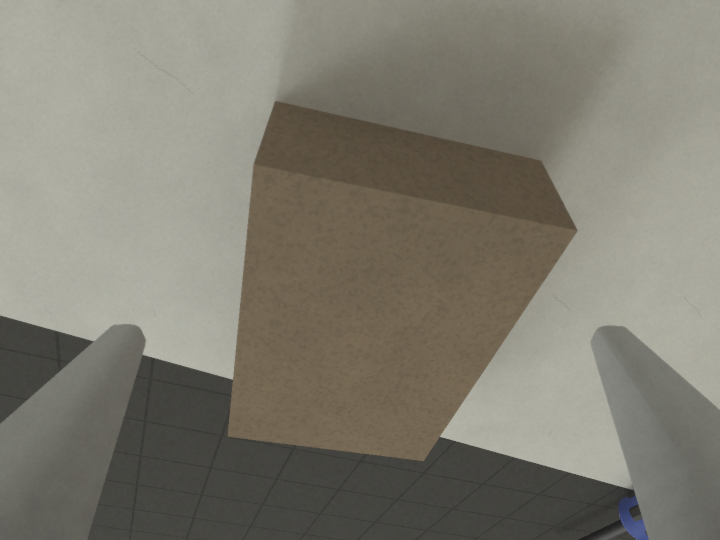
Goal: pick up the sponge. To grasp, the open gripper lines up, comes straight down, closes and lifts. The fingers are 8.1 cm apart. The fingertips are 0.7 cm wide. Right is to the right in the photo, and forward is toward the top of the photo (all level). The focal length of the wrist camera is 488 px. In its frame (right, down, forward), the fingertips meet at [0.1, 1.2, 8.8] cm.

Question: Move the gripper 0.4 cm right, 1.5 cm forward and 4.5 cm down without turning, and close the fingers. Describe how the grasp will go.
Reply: It slips out as the fingers close.

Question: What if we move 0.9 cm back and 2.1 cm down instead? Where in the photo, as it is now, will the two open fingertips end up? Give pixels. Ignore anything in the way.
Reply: [187, 290] and [547, 291]

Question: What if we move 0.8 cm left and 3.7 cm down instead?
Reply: [164, 214] and [507, 214]

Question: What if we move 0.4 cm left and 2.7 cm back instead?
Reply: [159, 413] and [533, 415]

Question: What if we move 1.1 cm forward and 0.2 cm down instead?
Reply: [125, 280] and [606, 281]
